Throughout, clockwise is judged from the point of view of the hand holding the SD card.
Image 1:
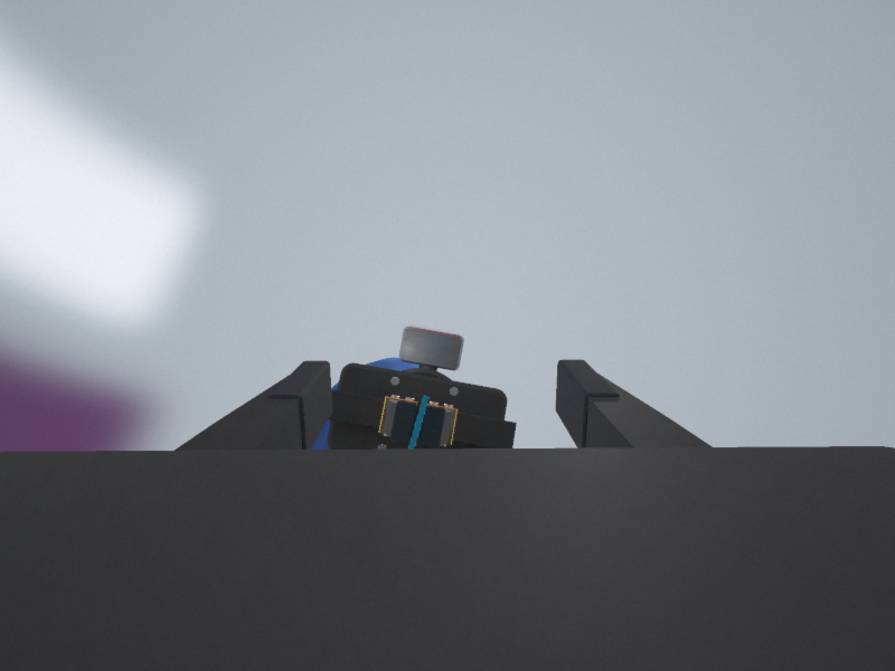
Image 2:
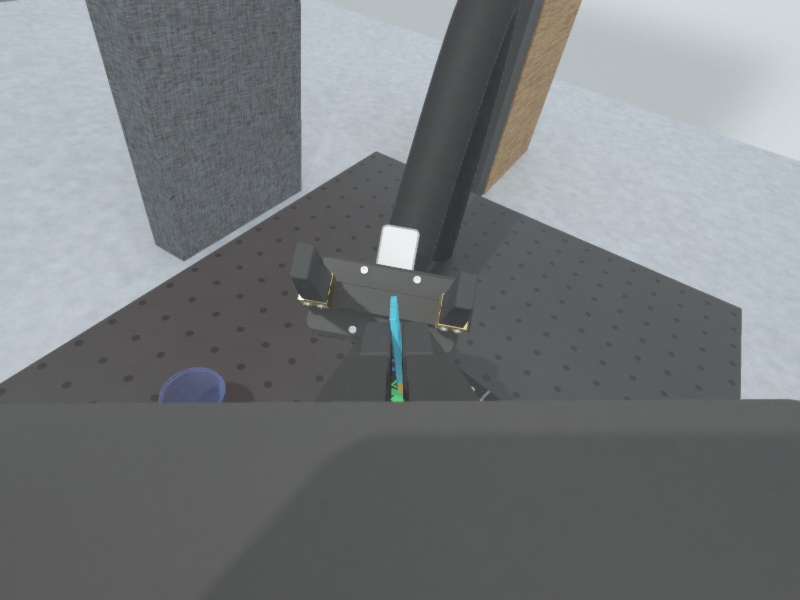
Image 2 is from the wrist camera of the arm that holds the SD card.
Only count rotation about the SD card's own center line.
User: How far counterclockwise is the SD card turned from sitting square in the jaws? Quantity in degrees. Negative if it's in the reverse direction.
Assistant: 6

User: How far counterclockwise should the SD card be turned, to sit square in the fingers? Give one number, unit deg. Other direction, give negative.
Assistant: -6

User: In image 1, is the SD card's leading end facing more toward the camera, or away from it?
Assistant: toward
